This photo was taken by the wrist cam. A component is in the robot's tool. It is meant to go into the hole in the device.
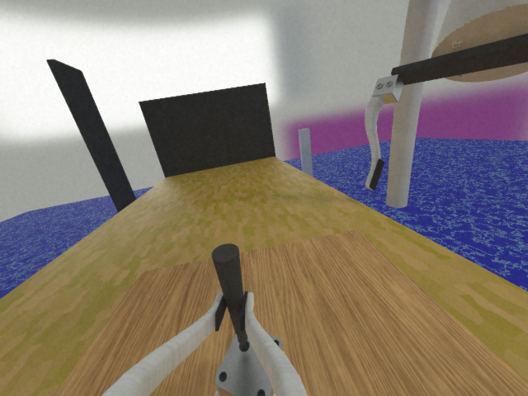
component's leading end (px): (242, 339)
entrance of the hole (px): (244, 345)
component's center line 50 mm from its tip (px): (233, 292)
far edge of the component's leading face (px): (242, 334)
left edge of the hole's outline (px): (239, 347)
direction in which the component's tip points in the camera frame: [0.08, 0.91, 0.41]
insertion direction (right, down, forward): [0.04, 0.92, 0.39]
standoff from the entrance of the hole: 11.9 mm
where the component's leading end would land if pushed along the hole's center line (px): (244, 348)
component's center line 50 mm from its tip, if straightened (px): (236, 291)

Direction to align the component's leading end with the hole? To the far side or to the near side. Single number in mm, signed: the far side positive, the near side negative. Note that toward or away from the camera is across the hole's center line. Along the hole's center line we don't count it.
2.0

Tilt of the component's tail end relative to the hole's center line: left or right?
left

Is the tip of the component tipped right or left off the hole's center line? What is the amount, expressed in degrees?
right, 3°
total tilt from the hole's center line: 3°
